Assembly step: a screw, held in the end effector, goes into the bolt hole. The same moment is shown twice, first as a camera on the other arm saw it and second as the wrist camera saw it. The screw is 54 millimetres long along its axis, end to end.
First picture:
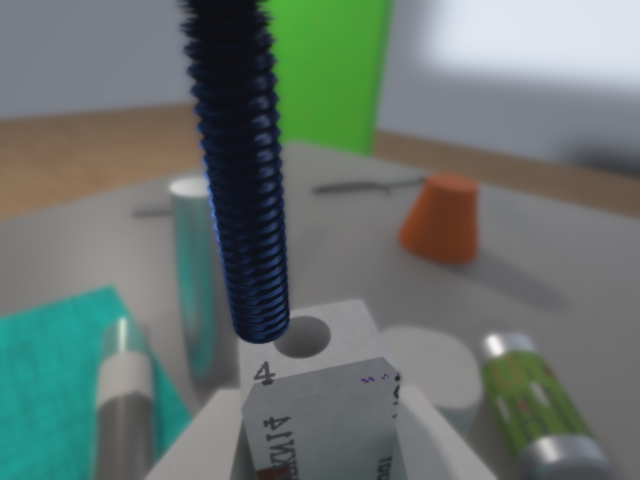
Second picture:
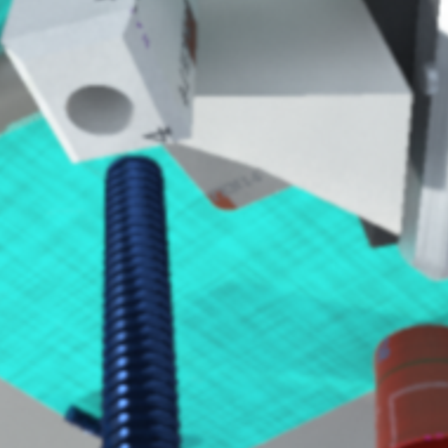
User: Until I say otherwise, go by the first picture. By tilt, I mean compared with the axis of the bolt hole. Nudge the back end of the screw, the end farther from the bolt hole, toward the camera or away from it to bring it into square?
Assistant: Away from it

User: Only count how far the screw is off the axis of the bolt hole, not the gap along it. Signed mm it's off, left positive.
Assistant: 5.5 mm

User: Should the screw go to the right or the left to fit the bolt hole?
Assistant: It should go to the right.

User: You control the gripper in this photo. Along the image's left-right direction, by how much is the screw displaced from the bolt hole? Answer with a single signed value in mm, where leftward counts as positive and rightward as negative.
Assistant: +5.5 mm

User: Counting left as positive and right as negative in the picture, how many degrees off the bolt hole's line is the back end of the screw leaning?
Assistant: -2.2°

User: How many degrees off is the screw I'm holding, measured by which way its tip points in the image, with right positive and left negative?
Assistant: -2.2°

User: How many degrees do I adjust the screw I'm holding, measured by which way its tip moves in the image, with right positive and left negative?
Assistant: 2.2°

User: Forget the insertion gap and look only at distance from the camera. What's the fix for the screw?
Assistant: Move it away from the camera.
